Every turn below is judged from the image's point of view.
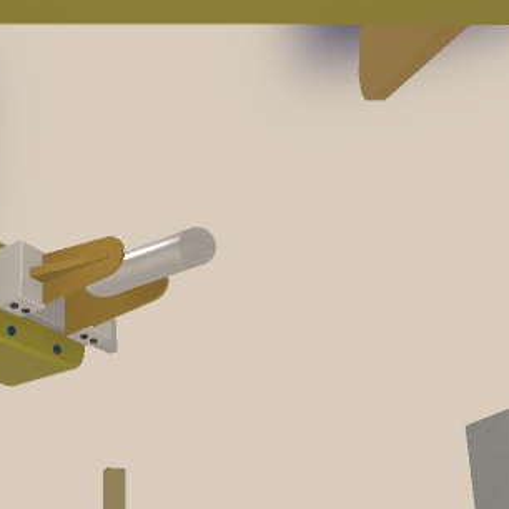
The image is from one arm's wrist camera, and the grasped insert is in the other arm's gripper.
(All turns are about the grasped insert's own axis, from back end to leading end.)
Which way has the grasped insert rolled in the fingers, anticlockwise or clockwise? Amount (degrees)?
29 degrees anticlockwise
